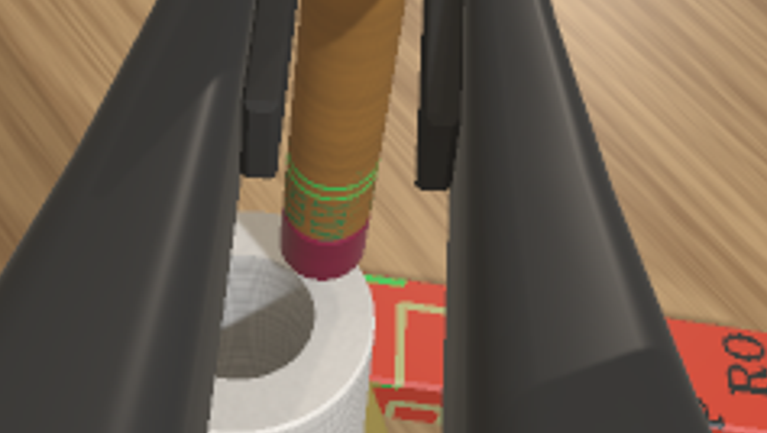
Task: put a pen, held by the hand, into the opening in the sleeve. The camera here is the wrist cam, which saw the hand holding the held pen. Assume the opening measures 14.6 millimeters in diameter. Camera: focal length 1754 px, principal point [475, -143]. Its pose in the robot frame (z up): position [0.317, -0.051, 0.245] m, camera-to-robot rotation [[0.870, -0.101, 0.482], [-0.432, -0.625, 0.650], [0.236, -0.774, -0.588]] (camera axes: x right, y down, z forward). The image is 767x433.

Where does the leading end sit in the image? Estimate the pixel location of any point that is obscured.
[322, 246]
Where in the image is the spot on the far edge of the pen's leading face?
[323, 216]
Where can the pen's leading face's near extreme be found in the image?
[321, 276]
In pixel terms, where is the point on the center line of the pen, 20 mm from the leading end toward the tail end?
[335, 143]
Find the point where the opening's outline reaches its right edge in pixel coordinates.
[315, 317]
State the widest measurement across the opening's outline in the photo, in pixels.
149
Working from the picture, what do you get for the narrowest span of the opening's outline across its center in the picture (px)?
124
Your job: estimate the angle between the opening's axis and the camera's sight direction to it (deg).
35
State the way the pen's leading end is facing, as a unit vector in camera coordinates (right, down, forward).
[-0.13, 0.65, 0.75]
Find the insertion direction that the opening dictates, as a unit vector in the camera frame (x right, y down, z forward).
[-0.10, 0.76, 0.64]
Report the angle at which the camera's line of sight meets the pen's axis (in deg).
28
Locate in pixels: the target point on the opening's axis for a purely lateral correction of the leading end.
[241, 300]
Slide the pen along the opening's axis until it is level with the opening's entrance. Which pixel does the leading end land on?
[321, 260]
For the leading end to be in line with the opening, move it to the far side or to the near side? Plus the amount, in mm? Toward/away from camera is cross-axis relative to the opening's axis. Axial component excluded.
7 mm to the near side
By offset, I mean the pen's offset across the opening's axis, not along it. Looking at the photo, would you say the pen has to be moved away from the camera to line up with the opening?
No
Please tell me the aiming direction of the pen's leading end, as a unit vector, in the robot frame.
[0.19, 0.14, -0.97]
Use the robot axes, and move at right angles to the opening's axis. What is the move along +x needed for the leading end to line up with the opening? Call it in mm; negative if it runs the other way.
-10
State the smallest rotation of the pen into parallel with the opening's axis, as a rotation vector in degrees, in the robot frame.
[-9, 3, -1]
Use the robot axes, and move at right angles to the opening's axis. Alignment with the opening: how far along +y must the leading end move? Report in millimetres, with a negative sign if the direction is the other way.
-3
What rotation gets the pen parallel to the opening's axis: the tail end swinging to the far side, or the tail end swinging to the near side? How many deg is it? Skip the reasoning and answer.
9 degrees to the far side
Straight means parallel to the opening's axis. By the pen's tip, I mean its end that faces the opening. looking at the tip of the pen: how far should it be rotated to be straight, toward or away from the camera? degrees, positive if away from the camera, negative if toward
-9°
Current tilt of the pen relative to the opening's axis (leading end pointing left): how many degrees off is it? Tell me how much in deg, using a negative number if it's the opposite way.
1
